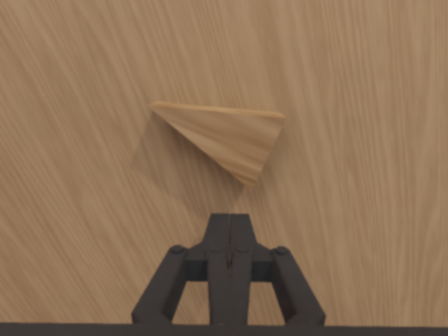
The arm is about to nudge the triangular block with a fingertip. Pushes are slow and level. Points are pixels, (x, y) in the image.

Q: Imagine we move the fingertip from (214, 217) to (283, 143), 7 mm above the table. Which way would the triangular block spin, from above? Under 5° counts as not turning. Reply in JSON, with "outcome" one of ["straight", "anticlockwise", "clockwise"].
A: {"outcome": "anticlockwise"}
